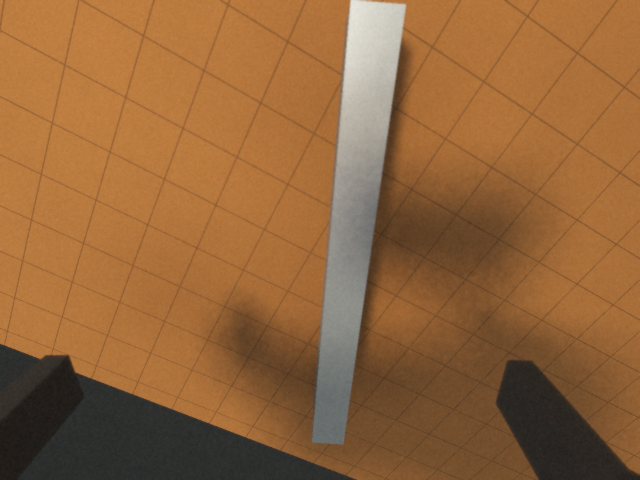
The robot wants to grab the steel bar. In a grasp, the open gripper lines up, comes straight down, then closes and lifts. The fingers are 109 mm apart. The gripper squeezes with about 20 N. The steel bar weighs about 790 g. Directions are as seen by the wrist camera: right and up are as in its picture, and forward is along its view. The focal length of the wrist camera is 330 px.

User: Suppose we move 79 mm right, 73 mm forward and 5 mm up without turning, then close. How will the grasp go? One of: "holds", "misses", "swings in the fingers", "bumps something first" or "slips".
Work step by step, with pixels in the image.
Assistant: Open fingertips: [352, 303] and [582, 305]
Their height above the table: 18 mm
Way in: a finger hits the steel bar at [340, 305].
Answer: bumps something first

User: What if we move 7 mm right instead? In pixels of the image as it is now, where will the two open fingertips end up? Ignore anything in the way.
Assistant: [105, 377] and [530, 382]

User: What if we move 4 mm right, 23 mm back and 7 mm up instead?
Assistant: [7, 388] and [587, 396]
